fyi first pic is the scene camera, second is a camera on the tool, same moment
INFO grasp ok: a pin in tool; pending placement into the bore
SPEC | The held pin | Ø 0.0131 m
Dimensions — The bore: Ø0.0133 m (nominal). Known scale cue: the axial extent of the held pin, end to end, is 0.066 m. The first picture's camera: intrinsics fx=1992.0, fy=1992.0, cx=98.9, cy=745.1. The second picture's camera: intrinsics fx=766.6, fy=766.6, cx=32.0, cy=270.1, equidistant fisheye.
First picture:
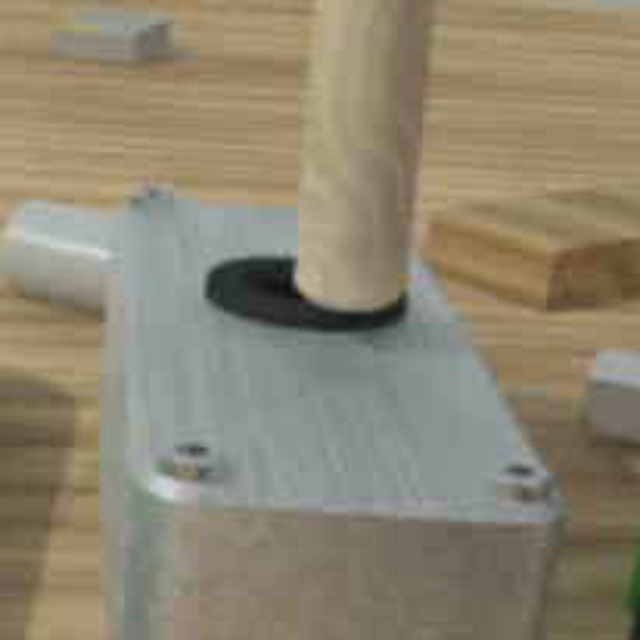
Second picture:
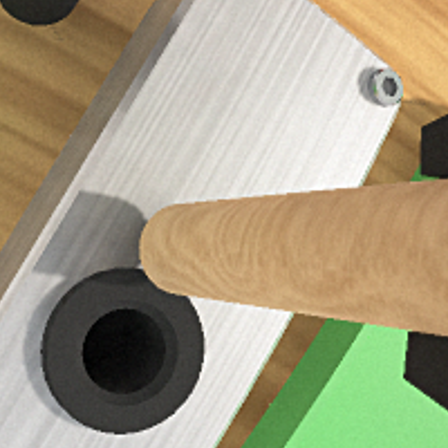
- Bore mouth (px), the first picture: [307, 282]
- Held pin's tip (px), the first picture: [349, 295]
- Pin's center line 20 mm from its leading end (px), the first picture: [364, 124]
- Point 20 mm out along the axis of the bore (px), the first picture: [327, 120]
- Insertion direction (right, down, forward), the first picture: [-0.07, 0.87, 0.48]
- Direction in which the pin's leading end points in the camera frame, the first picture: [-0.01, 0.84, 0.54]
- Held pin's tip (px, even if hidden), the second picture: [176, 248]
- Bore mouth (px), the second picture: [127, 353]
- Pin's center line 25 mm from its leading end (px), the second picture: [266, 251]
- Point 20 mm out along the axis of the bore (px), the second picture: [171, 380]
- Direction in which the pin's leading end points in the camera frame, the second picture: [-0.25, -0.04, 0.97]
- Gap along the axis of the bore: 3 mm
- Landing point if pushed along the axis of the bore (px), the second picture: [168, 248]
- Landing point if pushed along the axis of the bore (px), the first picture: [346, 323]
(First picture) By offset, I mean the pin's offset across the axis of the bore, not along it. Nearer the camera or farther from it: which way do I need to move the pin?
Farther from it.
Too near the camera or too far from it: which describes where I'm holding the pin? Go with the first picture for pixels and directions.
Too near the camera.
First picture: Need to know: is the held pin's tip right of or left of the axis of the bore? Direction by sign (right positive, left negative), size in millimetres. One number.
5
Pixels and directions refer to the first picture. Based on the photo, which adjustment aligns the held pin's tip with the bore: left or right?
Left
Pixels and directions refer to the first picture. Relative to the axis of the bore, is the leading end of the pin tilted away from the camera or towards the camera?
Away
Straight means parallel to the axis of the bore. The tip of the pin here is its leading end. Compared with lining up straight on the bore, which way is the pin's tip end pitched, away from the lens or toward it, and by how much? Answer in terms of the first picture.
Away from the lens, 5°
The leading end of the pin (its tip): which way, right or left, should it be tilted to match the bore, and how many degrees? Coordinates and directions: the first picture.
Left, 3°
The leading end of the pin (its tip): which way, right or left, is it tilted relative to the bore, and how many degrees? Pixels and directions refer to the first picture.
Right, 3°
